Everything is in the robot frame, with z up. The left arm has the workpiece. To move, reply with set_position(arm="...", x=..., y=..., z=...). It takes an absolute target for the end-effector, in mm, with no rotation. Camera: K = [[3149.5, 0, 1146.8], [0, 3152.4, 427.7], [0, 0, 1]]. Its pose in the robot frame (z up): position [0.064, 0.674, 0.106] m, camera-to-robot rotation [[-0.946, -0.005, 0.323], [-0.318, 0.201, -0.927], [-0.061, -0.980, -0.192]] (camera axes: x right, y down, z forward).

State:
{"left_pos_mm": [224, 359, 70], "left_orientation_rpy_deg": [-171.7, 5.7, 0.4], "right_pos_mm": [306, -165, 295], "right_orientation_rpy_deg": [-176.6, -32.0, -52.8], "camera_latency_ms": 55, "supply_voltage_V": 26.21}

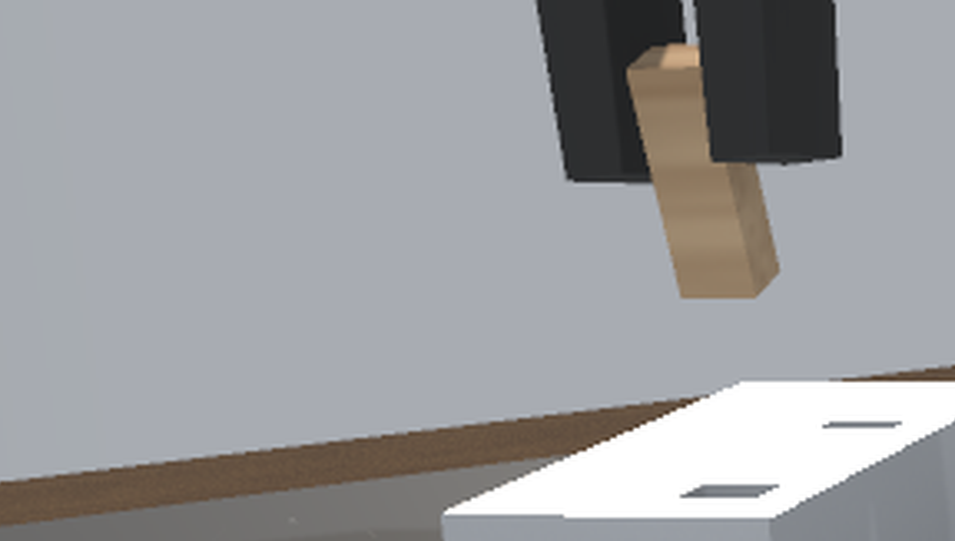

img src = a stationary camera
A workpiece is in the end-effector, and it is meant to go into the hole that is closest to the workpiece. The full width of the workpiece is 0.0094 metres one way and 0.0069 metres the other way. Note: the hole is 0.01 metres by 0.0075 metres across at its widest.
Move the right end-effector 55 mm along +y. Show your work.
Now at [306, -165, 295]
Move by [0, 55, 0]
x: 306 + 0 = 306
y: -165 + 55 = -110
z: 295 + 0 = 295
Final answer: set_position(arm="right", x=306, y=-110, z=295)
